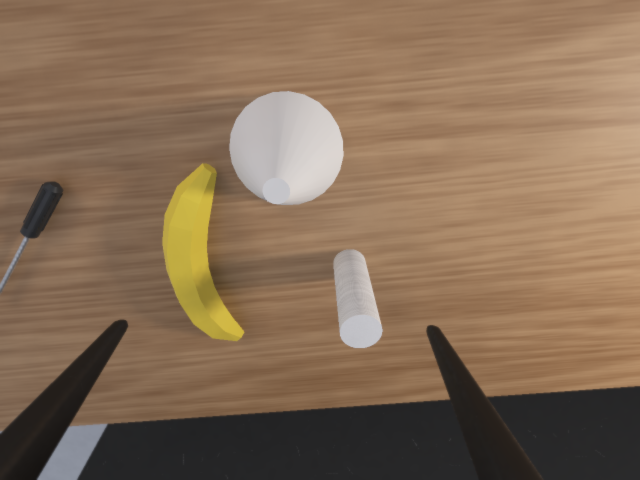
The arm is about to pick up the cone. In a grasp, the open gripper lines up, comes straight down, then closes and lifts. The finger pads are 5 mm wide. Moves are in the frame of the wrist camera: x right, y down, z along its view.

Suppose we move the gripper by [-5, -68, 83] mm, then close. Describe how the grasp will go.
It's held firmly, and lifts cleanly.
